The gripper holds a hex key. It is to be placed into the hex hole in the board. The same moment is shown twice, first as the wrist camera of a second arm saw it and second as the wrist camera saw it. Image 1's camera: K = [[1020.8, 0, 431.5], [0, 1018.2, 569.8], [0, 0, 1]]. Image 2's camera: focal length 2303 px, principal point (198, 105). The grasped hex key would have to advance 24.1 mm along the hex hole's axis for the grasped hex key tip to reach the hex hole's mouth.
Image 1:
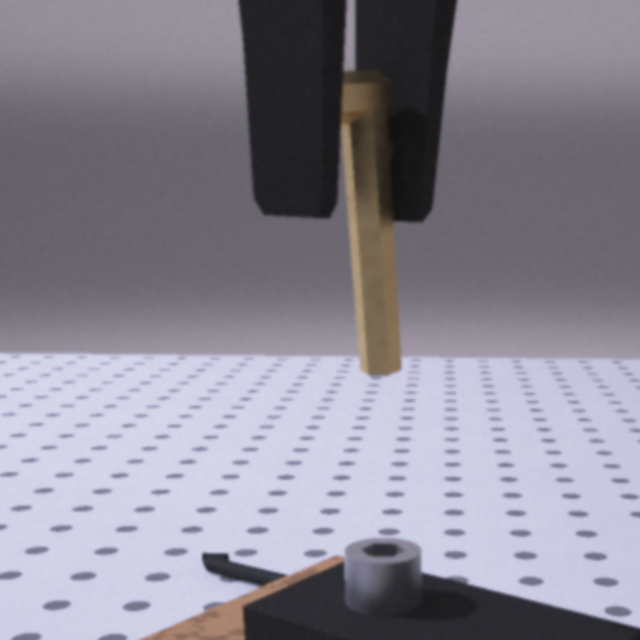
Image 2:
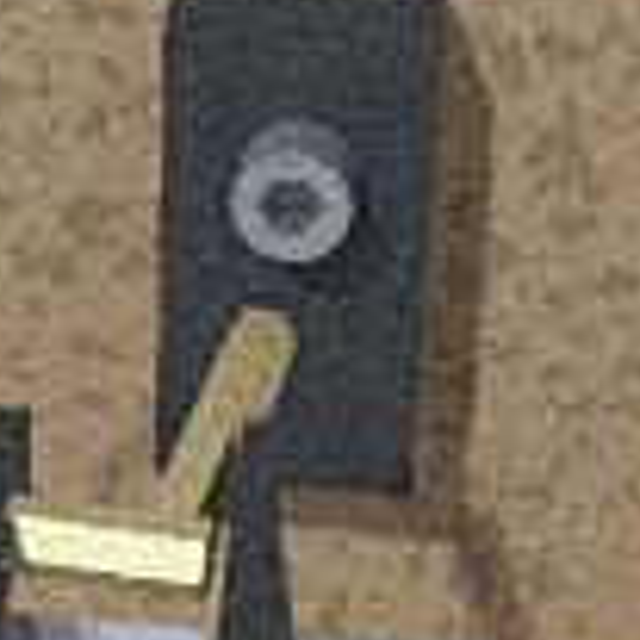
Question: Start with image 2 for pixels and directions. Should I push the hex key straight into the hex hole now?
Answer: Not yet. Tilt the hex key's back end 6° right, pivoting on its tip. Then slide it straight in.
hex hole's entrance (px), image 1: (383, 549)
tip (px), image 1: (381, 372)
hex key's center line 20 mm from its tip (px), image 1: (369, 206)
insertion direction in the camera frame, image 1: [-0.01, 0.93, 0.36]
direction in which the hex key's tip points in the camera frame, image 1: [0.05, 0.90, 0.43]
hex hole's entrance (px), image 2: (291, 207)
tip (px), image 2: (264, 334)
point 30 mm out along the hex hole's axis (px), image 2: (256, 371)
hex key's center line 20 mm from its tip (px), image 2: (208, 464)
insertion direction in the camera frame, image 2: [0.13, -0.38, 0.92]
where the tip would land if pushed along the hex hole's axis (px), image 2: (291, 207)
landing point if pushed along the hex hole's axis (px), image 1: (383, 550)
